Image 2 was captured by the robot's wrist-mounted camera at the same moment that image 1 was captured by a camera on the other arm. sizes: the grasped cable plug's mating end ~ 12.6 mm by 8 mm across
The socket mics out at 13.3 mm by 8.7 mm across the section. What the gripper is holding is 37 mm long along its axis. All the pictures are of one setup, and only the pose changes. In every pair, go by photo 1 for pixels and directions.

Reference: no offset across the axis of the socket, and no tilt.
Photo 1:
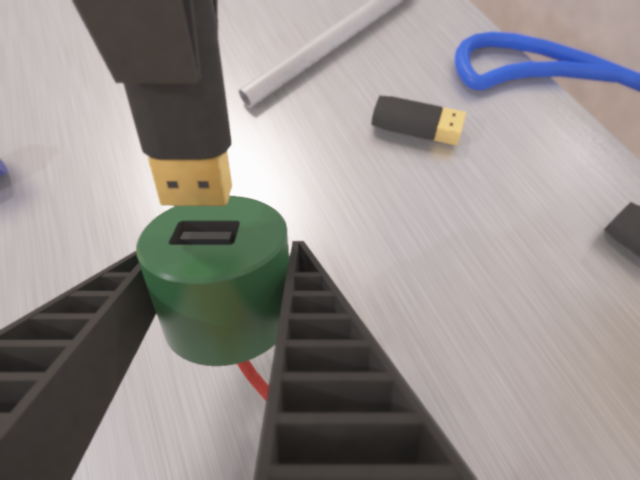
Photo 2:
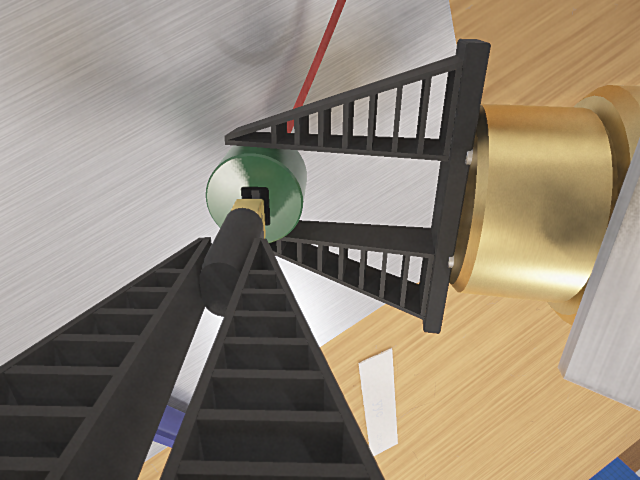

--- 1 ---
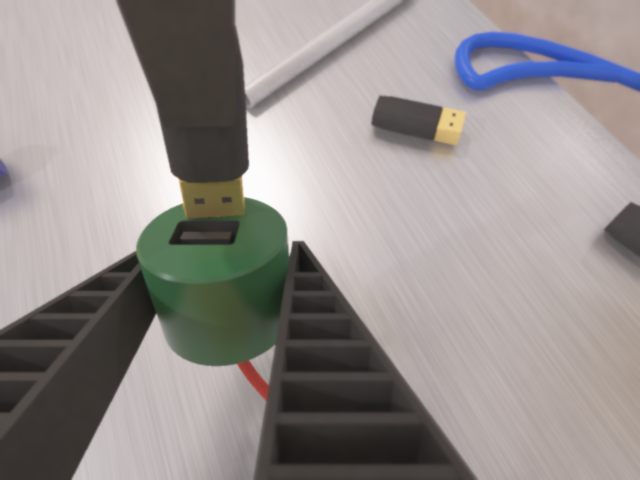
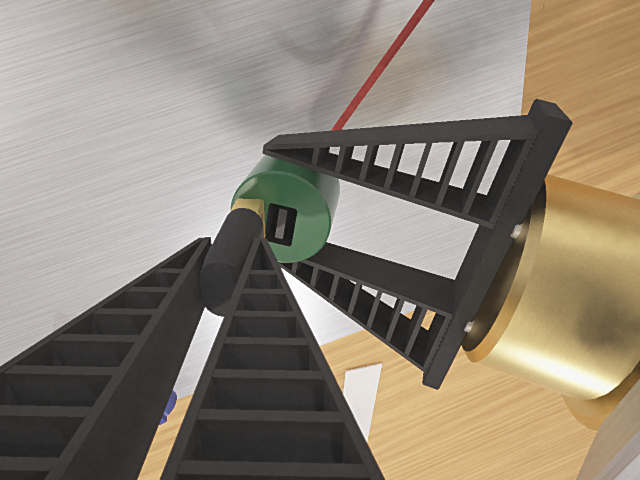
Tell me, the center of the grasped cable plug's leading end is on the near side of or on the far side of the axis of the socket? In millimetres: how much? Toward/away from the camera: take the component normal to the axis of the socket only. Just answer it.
8.2 mm to the far side
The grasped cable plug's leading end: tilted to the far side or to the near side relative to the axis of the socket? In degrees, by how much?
7 degrees to the far side
